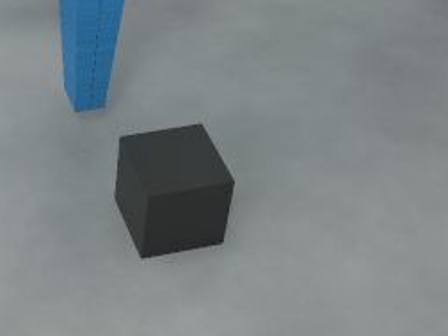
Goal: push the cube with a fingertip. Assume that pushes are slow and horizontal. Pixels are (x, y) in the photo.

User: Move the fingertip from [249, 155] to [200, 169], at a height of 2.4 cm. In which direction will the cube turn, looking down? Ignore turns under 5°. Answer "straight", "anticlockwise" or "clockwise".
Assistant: straight

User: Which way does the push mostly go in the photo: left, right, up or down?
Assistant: left
